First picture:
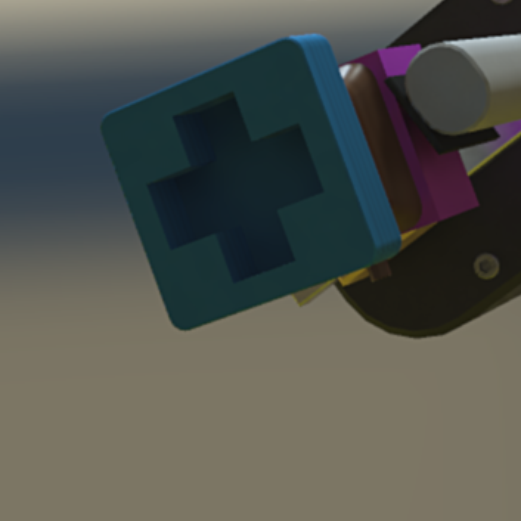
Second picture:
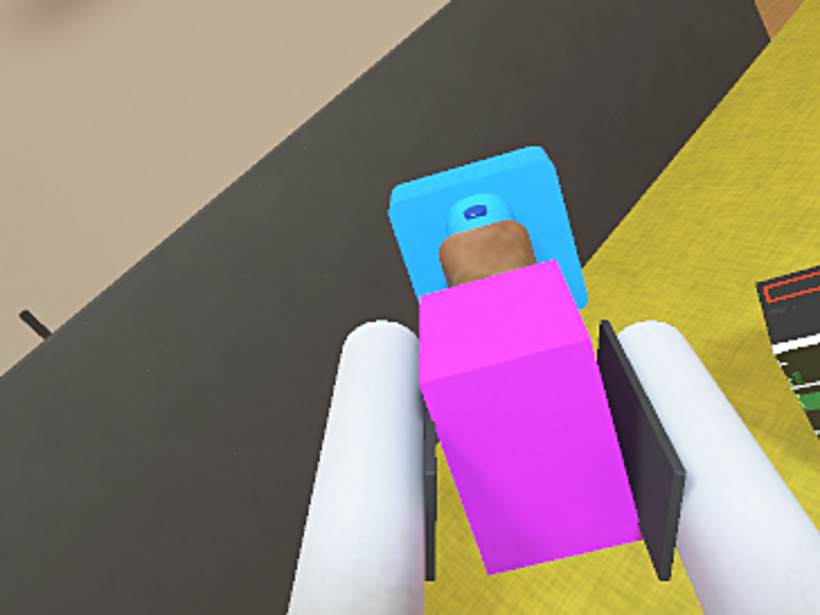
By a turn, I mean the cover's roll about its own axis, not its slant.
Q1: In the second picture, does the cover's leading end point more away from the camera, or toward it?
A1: Away

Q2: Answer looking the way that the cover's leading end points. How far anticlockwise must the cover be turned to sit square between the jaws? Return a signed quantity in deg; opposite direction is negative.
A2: -17

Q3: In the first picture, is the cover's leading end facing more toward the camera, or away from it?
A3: Toward

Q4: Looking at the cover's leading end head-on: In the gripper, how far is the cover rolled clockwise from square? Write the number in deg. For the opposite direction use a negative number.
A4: 17
